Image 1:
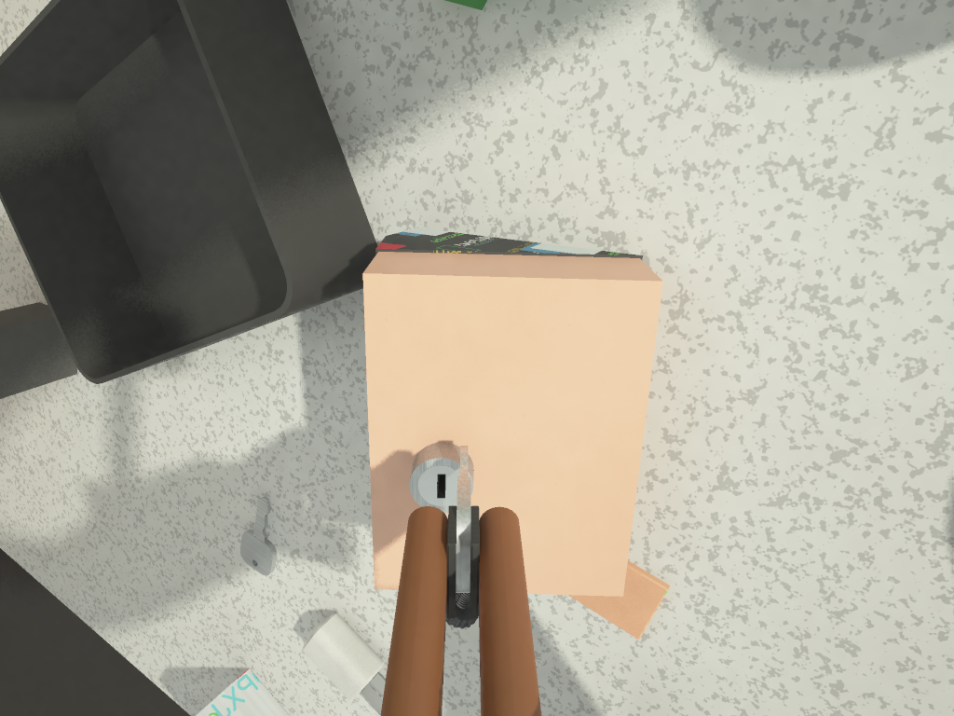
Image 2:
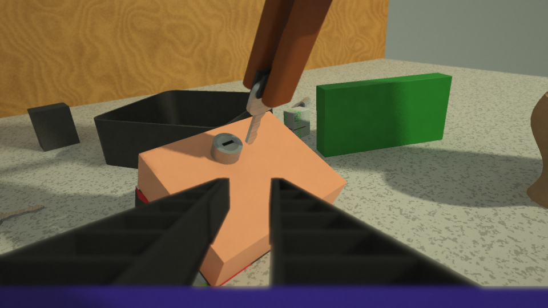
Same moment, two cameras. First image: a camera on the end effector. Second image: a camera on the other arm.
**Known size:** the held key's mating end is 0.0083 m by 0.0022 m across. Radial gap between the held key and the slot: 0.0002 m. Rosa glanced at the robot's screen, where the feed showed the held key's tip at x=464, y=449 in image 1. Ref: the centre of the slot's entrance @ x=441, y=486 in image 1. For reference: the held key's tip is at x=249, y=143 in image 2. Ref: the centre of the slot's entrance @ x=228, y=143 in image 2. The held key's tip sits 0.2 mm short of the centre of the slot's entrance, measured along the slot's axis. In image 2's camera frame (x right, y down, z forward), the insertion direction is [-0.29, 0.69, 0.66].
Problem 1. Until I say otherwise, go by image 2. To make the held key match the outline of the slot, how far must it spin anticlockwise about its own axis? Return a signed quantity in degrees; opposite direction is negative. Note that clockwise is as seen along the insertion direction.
-0.4

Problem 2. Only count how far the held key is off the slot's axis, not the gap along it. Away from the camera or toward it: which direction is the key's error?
Away from the camera.

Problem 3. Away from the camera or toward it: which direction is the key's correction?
Toward the camera.

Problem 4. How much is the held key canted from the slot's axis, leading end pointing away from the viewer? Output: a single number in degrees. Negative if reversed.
2.6

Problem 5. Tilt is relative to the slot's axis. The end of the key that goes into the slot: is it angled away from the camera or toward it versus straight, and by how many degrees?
Away from the camera, 2.6°
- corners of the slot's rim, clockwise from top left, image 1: x=437, y=473, x=445, y=473, x=445, y=498, x=437, y=498
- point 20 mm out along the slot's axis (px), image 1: x=437, y=524
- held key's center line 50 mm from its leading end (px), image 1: x=463, y=561
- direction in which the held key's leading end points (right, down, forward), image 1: [-0.01, -0.39, 0.92]
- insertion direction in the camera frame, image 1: [0.01, -0.35, 0.93]
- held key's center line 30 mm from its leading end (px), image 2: x=261, y=109
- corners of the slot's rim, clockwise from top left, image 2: x=221, y=143, x=231, y=139, x=234, y=142, x=223, y=146
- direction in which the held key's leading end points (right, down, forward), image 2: [-0.28, 0.66, 0.70]
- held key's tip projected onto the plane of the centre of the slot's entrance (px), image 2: x=249, y=143
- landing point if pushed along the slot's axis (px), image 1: x=464, y=448

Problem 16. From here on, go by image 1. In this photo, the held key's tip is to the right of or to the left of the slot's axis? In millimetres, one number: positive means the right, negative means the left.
5.9

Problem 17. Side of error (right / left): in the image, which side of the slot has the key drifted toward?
Right
